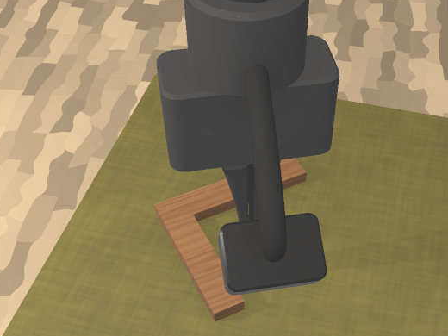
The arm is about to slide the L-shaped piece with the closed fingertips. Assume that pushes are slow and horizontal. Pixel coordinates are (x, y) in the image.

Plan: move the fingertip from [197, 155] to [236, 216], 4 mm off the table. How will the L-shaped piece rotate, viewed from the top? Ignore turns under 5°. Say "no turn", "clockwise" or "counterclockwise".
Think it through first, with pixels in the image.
In the image, it goes mostly down.
The center of mass is at [220, 221].
The push's line passes right of the center of mass.
Pushing down, right of the center of mass, turns it clockwise.
Answer: clockwise
